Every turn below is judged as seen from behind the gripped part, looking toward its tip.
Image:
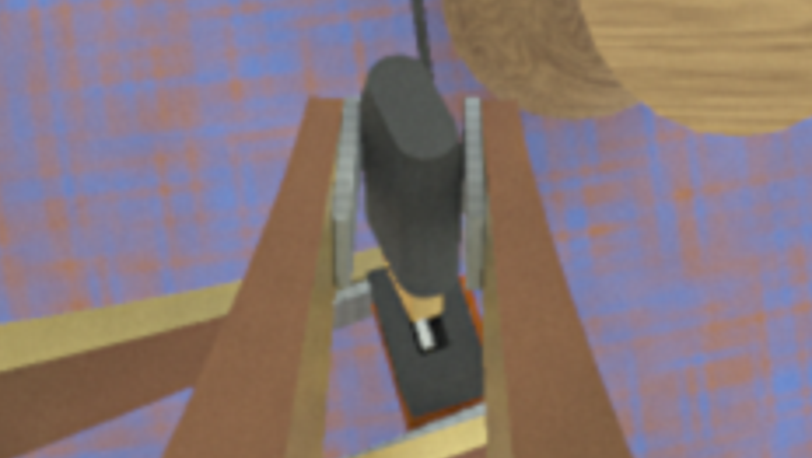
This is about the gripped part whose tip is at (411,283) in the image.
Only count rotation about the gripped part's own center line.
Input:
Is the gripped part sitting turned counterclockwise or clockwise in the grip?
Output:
counterclockwise
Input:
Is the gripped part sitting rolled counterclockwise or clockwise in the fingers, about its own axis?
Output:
counterclockwise
